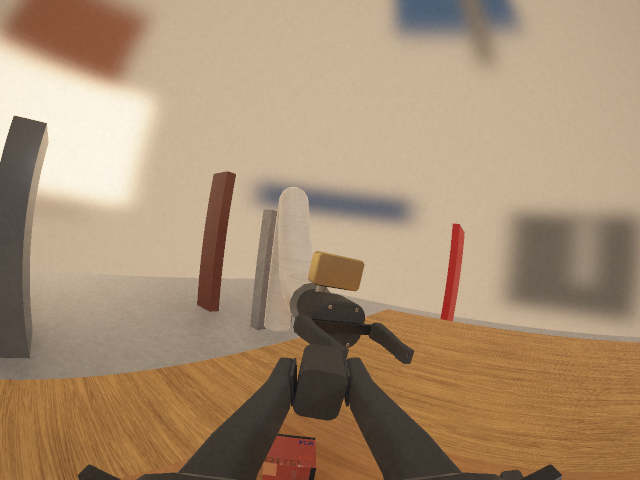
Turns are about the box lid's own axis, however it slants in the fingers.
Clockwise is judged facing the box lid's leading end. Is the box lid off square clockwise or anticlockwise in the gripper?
Anticlockwise
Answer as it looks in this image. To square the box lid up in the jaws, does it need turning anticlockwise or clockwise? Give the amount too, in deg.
Anticlockwise, 12°
